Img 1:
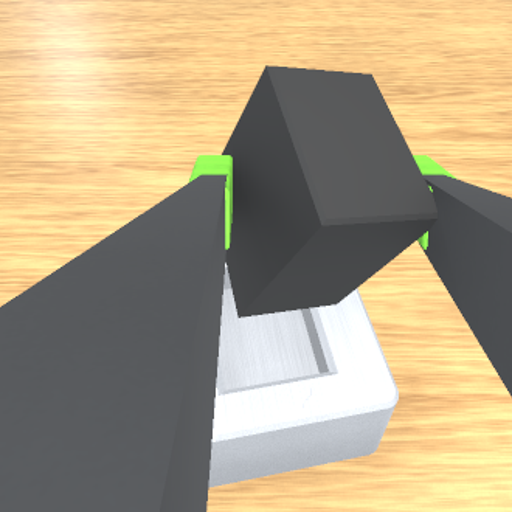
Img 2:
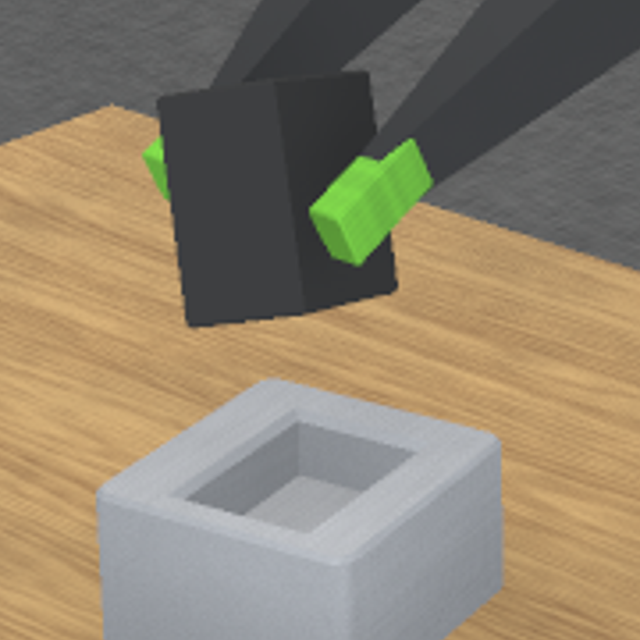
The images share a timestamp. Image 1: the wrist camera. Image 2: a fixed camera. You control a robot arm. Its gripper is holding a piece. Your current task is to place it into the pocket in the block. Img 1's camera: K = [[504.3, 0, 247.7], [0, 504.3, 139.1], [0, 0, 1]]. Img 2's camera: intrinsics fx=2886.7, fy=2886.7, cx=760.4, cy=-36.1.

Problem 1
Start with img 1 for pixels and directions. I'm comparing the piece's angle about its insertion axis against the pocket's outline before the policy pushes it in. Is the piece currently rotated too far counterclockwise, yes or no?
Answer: Yes.
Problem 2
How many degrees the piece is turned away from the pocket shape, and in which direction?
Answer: 6° counterclockwise
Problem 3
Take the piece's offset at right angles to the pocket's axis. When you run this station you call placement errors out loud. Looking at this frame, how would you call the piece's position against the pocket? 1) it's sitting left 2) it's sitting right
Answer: 2
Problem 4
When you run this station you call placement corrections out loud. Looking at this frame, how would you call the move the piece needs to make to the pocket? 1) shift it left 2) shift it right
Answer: 1
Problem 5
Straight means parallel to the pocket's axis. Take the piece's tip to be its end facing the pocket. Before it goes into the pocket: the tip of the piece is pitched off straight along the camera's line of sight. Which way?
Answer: Away from the lens
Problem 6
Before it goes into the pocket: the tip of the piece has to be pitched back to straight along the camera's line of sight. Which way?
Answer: Toward the lens
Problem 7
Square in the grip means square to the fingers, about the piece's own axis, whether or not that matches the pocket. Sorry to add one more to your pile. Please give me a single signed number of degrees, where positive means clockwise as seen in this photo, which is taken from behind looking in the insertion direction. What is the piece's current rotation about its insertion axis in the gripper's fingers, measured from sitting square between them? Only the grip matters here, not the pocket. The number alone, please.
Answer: -14
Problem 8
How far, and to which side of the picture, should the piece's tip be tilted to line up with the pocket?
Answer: 20° to the right
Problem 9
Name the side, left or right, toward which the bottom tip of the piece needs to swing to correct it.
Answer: right
